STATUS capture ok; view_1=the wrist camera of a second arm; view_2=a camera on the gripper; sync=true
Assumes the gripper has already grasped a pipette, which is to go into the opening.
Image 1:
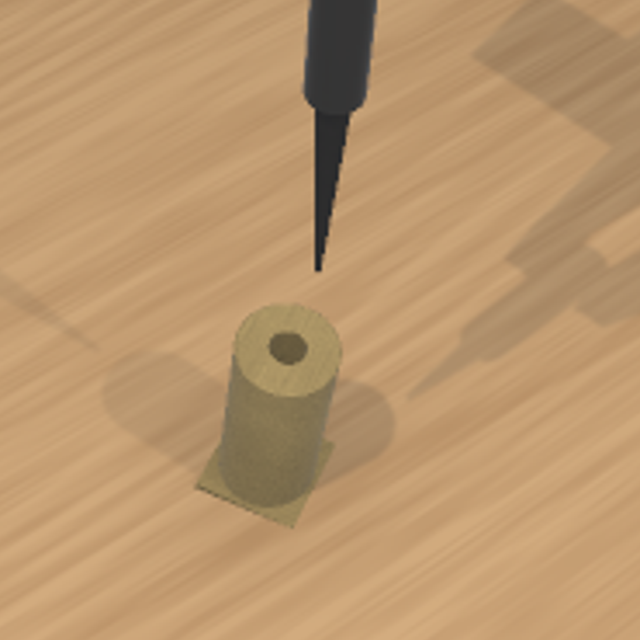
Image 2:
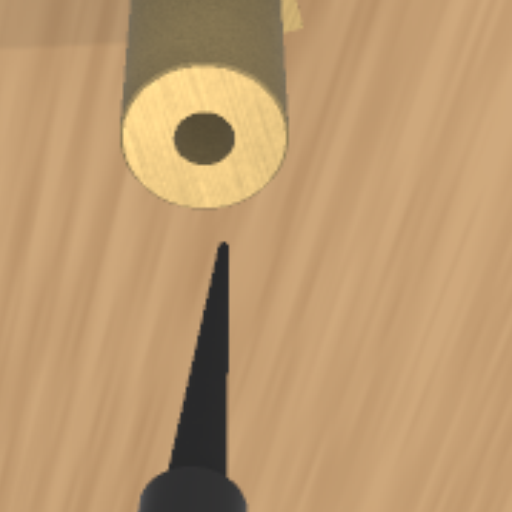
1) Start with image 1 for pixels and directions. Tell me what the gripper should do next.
Swing the pipette's rear end 3° right, pivoting on its leading end. Move the pipette 3 mm left. Then guide it straight in.
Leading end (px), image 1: (317, 269)
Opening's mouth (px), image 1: (288, 347)
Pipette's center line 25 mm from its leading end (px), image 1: (327, 174)
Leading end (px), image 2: (223, 246)
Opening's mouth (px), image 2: (204, 138)
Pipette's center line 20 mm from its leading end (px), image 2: (211, 353)
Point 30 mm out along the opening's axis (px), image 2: (202, 276)
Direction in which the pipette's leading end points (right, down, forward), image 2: [0.06, -0.53, 0.84]
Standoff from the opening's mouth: 26 mm
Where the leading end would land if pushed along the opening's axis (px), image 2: (223, 129)
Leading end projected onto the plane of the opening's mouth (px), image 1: (302, 350)
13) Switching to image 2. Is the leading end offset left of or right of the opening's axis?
Right
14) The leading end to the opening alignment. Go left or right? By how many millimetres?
2 mm left
